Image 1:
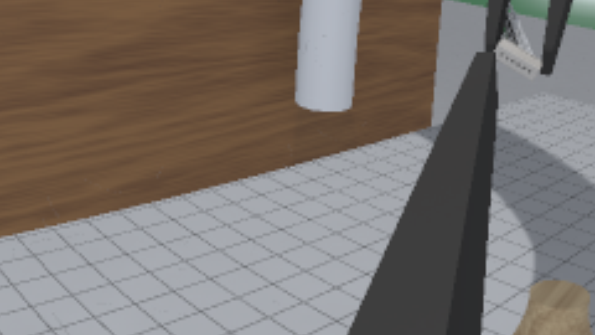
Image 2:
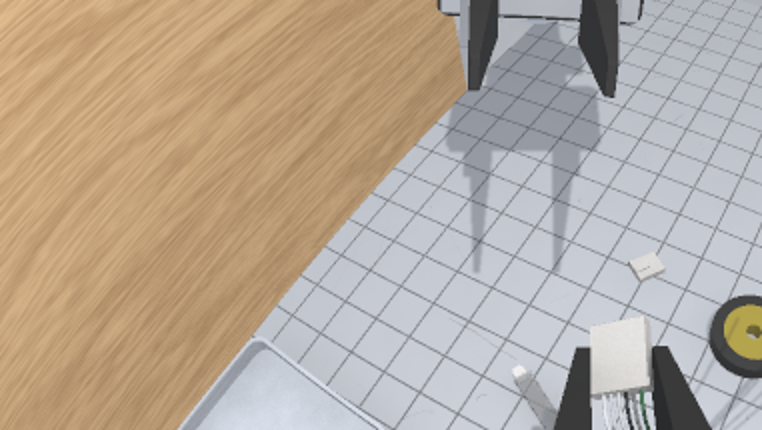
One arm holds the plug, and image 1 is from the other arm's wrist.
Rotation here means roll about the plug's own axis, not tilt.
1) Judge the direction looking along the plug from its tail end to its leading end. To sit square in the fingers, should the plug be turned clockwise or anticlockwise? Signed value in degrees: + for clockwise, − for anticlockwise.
+24.8
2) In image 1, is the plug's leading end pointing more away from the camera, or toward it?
Toward
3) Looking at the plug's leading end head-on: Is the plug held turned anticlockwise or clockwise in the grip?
Clockwise
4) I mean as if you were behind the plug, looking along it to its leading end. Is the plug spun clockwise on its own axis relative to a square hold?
No
